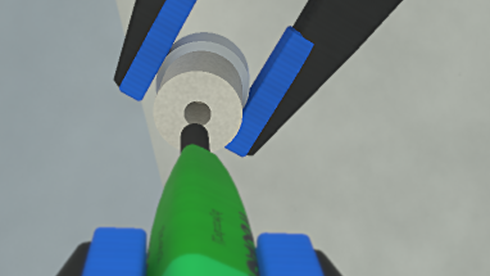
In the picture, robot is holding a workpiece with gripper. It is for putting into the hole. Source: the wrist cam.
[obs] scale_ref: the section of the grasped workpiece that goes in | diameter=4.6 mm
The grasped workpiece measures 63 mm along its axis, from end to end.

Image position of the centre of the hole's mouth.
[197, 113]
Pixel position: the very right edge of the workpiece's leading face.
[208, 137]
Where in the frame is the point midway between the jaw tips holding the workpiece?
[200, 265]
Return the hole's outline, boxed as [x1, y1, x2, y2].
[183, 101, 211, 126]
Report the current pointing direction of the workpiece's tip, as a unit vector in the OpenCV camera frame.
[0.02, -0.38, 0.92]
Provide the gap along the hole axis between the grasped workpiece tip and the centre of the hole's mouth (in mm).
15 mm
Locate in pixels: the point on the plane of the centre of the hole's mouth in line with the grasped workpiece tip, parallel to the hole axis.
[200, 102]
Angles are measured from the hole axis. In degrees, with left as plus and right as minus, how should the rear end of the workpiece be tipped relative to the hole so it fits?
+5°
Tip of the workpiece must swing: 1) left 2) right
2
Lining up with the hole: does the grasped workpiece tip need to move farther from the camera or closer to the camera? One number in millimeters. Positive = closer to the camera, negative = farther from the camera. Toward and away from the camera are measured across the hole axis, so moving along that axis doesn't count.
-2
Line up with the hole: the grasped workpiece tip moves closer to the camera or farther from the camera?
Farther
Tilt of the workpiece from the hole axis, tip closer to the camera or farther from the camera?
Farther
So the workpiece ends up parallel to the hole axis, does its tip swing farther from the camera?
No
